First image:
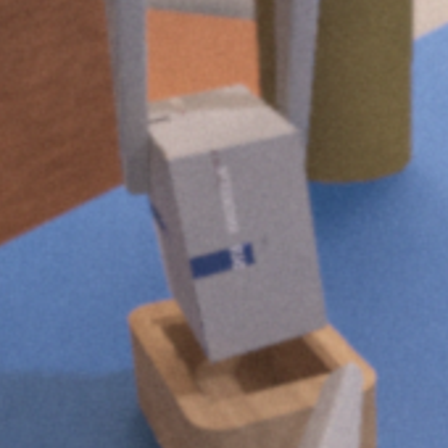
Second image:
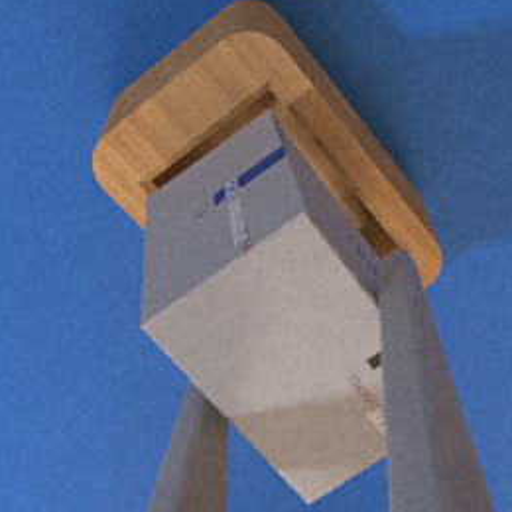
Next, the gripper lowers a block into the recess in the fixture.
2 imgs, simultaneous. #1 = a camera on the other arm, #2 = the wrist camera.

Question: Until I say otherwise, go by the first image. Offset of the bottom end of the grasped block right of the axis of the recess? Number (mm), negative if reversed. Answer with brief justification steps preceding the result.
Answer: Leading end at (245,308), recess at (243,343)
Gap along the axis ≈ 12.3 mm
Pushed straight in, it lands at (247,347)
Its miss has a component of 3.4 px right
Scale that way ≈ 3.62 px/mm
Offset = 3.4 / 3.62 = 0.9 mm
=> 0.9
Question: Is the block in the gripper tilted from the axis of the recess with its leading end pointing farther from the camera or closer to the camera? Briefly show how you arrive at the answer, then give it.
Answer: If it were straight, the block would be seen about 63° from end-on
It's seen about 62° from end-on
Its back end leans 63 - 62 = 1° closer to the camera, so its leading end points farther from the camera
=> Farther
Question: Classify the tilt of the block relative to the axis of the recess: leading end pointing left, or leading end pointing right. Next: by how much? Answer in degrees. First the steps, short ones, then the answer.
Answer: Leading end at (245,308)
50 mm back along its center line: (213,139)
If it were straight, that would be at (233,135)
The difference has a component of 20.7 px left
At about 4.03 px/mm, that's 20.7 / 4.03 = 5.1 mm
Its back end leans asin(5.1 / 50) = 6° that way, so its leading end points right
=> Right, 6°
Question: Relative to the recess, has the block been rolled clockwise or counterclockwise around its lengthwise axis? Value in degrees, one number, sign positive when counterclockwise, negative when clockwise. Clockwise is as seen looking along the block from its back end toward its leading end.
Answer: -3
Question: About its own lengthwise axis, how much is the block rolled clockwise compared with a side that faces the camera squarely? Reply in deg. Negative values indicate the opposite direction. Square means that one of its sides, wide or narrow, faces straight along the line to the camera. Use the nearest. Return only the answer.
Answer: -12
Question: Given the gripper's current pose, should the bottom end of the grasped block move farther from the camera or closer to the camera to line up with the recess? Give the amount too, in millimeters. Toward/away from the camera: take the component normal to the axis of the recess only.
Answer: Farther, 2.4 mm
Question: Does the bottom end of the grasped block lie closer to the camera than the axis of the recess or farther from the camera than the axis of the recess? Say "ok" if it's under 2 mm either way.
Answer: Closer
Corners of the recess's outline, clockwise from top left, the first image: (159,321), (269,297), (334,367), (212,399)
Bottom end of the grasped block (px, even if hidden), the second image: (271,235)
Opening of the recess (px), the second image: (278,218)
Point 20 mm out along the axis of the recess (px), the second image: (280,259)
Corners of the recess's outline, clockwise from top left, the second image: (150,184), (270,91), (400,250), (285,327)
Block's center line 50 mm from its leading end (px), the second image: (303,353)
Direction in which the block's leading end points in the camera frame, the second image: [-0.13, -0.44, 0.89]
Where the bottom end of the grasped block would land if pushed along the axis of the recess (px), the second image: (270,210)
